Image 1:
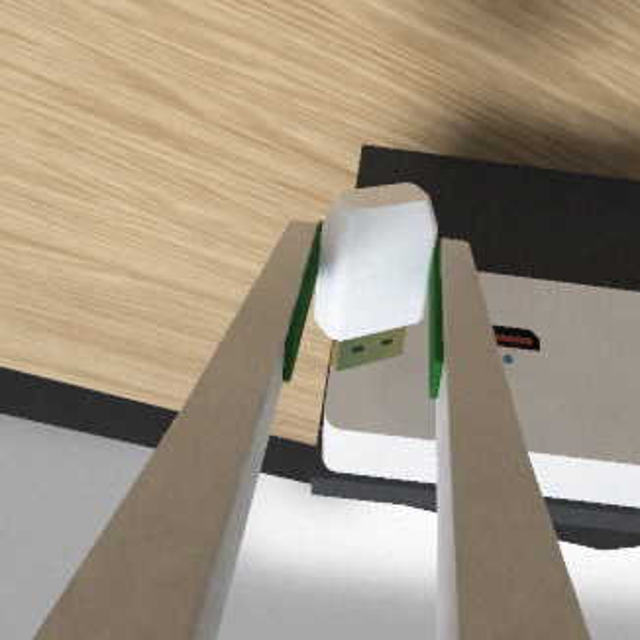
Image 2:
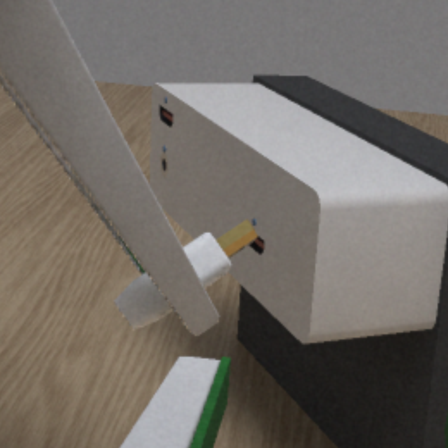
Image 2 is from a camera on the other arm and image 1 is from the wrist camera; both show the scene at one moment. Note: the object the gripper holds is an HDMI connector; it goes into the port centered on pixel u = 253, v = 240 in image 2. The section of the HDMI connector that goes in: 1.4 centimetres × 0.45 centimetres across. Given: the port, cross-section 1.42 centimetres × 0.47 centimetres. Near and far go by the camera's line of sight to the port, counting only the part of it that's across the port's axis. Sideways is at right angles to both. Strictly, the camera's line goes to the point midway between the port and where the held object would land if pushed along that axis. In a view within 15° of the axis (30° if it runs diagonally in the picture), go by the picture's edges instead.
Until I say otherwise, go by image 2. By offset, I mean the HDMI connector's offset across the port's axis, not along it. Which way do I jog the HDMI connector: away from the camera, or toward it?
away
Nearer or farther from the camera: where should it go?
farther
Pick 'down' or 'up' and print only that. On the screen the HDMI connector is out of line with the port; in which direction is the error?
up
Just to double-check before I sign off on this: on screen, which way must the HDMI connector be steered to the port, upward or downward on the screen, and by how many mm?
Downward, 2.5 mm
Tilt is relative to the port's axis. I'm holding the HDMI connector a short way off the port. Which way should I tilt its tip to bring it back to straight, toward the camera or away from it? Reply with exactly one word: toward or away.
away
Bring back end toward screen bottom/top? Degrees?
Toward screen top, 30°
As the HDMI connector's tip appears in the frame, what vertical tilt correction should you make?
Tip tilted down
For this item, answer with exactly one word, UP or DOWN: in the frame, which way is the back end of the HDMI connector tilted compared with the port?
DOWN
